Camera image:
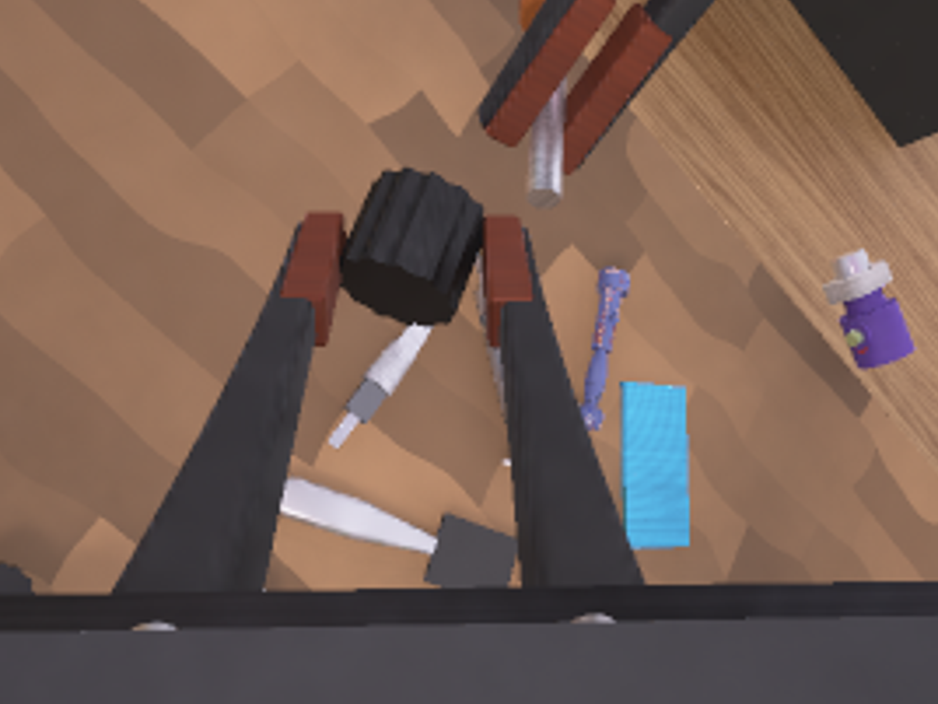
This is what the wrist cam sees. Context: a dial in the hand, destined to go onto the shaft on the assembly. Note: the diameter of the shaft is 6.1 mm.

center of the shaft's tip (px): (543, 198)
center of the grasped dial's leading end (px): (430, 207)
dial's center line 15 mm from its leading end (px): (401, 278)
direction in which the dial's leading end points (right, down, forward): [0.29, -0.86, 0.41]
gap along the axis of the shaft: 2.7 mm
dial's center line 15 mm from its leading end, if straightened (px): (421, 281)
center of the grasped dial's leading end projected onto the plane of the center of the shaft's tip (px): (432, 194)
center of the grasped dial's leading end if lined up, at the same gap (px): (542, 211)
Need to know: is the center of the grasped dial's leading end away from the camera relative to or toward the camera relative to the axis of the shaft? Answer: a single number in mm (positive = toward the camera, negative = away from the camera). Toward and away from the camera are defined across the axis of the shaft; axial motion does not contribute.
-2.0
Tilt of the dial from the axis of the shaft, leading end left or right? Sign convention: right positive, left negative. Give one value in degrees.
14
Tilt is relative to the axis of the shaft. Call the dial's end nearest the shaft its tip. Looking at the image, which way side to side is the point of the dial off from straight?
Right
